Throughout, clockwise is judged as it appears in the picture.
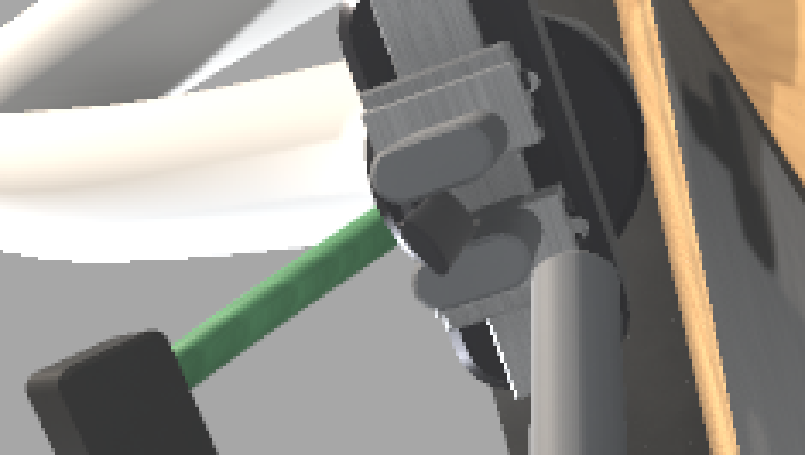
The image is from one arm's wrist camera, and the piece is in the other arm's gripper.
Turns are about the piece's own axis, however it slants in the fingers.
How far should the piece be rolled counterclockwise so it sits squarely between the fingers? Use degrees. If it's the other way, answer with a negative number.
-22
